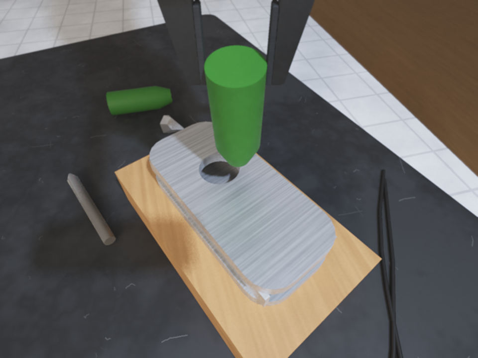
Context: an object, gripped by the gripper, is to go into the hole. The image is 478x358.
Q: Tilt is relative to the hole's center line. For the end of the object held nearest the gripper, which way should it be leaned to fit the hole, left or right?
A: right
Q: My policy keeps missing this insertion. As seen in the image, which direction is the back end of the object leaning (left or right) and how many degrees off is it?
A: Left, 2 degrees
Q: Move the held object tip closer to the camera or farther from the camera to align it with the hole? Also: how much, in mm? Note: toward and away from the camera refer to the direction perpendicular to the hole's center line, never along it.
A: 2.5 mm farther
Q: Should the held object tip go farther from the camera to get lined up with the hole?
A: Yes
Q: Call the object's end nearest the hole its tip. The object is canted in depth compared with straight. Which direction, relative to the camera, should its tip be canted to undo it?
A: Toward the camera
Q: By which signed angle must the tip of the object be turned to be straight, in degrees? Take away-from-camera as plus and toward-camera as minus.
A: -10°
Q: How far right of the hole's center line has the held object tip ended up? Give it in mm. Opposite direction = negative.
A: 11.5
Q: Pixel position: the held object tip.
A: [238, 156]
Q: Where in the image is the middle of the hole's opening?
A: [219, 168]
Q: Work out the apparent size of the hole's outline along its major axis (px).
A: 41
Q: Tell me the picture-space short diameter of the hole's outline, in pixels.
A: 30
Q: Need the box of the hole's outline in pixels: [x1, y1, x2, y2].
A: [198, 153, 239, 184]
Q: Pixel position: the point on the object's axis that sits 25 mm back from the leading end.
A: [237, 129]
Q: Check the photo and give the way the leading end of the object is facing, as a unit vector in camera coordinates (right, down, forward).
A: [0.02, 0.50, 0.87]
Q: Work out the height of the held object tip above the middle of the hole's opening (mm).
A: 12.6
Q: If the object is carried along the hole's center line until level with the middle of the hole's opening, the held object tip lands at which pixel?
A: [237, 170]
